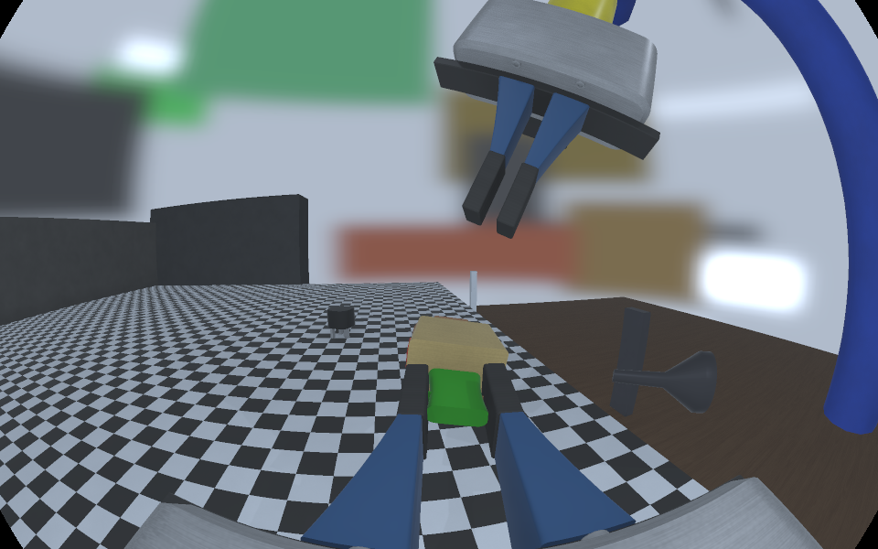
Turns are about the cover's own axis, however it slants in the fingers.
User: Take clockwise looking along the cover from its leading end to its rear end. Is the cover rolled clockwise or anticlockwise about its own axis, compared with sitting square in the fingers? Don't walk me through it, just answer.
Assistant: anticlockwise

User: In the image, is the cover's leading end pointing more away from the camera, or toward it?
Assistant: away

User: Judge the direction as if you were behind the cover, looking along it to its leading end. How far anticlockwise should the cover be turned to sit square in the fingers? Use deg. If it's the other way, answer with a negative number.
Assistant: +8
